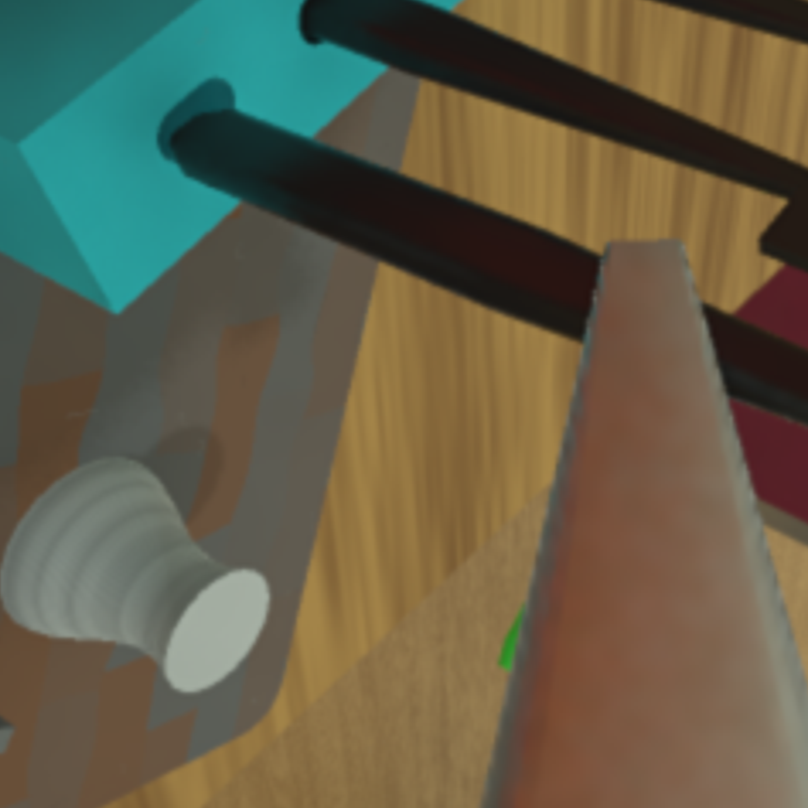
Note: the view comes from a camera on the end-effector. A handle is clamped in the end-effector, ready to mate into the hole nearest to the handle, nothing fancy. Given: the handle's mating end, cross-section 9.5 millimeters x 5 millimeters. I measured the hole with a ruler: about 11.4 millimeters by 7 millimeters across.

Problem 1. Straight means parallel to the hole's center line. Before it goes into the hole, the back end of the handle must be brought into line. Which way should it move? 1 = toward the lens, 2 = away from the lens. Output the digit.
2

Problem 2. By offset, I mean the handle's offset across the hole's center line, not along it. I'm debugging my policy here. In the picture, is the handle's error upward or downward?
Downward

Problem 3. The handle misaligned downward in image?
Yes

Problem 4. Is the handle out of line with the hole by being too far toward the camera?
Yes

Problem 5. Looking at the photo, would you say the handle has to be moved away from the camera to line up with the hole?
Yes
